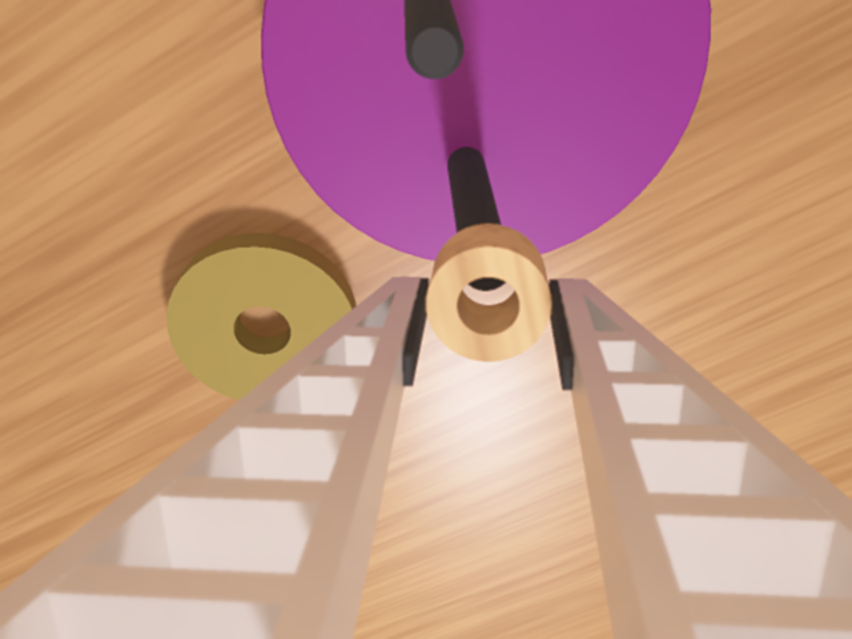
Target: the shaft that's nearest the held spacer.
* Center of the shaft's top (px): (487, 272)
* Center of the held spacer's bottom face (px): (488, 277)
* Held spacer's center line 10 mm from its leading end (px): (488, 303)
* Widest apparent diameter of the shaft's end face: 39 px
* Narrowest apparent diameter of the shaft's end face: 34 px
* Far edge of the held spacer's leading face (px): (498, 328)
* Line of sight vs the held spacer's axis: 20°
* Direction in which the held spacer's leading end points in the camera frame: [0.08, -0.39, 0.92]
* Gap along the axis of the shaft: 2 mm
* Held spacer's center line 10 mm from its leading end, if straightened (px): (495, 313)
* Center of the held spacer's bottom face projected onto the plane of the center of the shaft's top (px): (487, 272)

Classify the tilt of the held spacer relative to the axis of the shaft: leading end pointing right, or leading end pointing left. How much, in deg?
4° right

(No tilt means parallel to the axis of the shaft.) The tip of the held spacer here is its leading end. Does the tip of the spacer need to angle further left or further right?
Further left

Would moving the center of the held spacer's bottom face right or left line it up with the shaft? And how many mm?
0 mm

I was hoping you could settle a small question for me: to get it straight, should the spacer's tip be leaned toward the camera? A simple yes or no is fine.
Yes

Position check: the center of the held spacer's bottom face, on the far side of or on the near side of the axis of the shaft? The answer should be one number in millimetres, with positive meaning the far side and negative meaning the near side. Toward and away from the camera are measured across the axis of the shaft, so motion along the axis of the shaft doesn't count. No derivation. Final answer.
0
